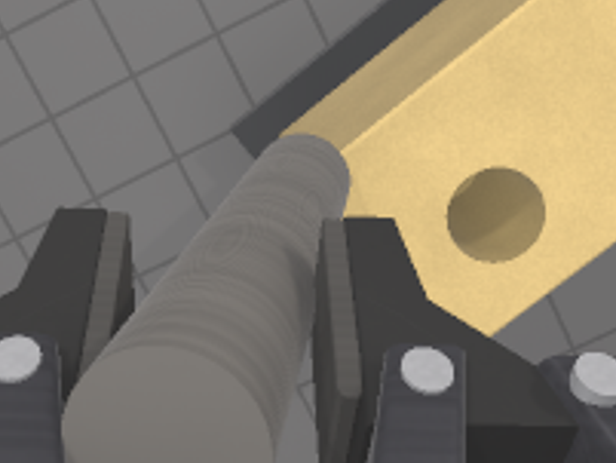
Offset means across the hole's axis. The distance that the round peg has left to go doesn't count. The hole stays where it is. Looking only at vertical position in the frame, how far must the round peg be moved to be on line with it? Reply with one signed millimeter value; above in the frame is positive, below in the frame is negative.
-7.2 mm

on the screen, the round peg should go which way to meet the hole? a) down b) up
a

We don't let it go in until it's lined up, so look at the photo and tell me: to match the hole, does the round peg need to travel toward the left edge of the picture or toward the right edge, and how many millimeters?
Toward the right edge, 35.8 mm

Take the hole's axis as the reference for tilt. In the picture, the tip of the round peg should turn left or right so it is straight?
left

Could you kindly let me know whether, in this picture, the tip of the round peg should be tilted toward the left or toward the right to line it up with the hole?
The tip should be tilted toward the left.

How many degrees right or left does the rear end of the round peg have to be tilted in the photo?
11° right.
